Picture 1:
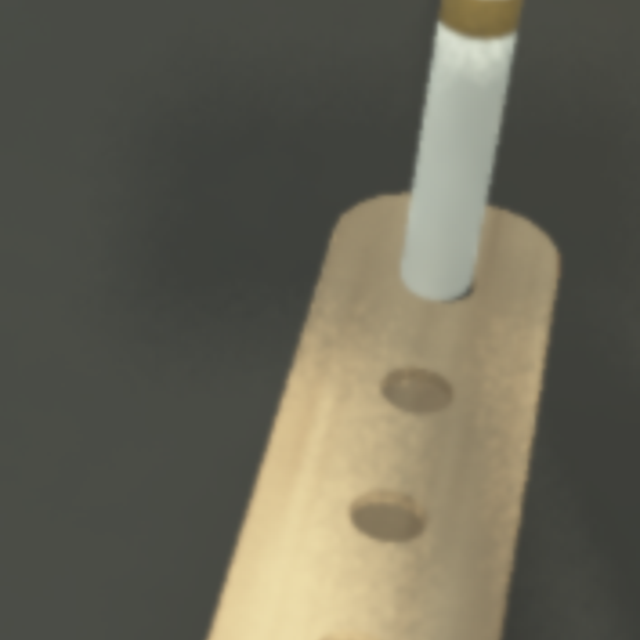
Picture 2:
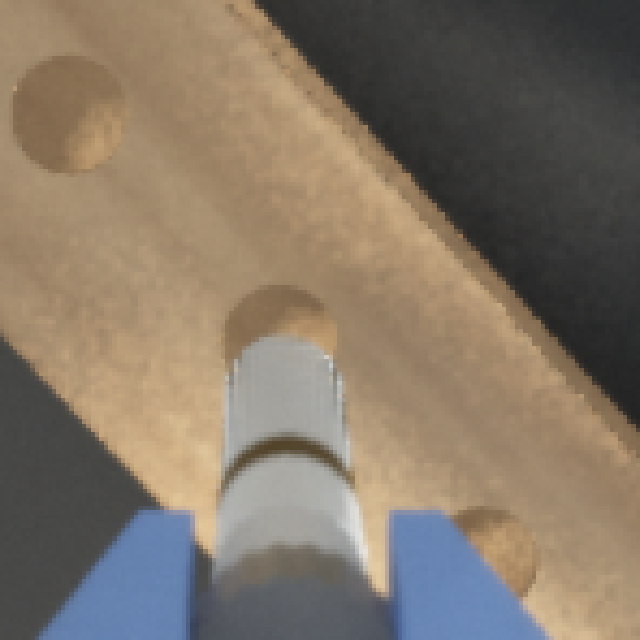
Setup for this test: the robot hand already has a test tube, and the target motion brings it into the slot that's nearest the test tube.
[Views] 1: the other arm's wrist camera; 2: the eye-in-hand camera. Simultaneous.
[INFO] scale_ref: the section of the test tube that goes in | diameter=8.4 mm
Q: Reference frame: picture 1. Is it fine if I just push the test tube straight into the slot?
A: Yes. It's lined up and straight, so slide it straight in.
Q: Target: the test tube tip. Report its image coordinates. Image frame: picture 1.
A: (435, 281)
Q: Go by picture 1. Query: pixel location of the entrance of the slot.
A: (417, 390)
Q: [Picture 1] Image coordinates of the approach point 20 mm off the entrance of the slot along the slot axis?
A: (439, 257)
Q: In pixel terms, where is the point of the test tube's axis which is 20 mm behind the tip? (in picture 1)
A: (459, 136)
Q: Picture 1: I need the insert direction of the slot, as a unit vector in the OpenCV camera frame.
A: [-0.03, 0.77, 0.64]
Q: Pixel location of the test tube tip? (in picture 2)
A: (283, 389)
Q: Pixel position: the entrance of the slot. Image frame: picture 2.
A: (279, 343)
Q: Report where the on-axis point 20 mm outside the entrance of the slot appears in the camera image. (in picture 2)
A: (280, 394)
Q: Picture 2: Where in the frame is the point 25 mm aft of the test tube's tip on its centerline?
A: (286, 467)
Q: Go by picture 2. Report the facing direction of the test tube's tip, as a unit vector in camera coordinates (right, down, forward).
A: [0.00, -0.25, 0.97]
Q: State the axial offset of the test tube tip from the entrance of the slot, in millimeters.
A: 16.9 mm
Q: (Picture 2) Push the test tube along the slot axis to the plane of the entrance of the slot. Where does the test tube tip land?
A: (282, 346)
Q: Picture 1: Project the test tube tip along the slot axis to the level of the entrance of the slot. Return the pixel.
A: (416, 392)
